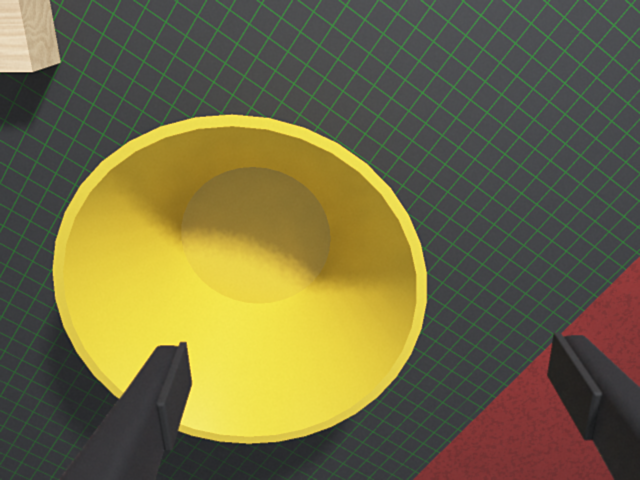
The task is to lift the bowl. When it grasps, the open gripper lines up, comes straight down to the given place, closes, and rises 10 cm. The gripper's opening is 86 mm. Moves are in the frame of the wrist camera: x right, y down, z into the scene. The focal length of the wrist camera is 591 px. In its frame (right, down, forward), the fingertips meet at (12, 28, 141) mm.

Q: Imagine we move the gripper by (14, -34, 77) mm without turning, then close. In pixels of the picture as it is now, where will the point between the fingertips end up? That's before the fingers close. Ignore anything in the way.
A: (388, 224)

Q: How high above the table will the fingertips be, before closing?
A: 36 mm

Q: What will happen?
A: It swings in the fingers, since they grip too far from its center of mass.

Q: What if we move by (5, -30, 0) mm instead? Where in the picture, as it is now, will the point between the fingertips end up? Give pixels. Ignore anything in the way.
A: (389, 234)

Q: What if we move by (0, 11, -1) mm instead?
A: (369, 403)
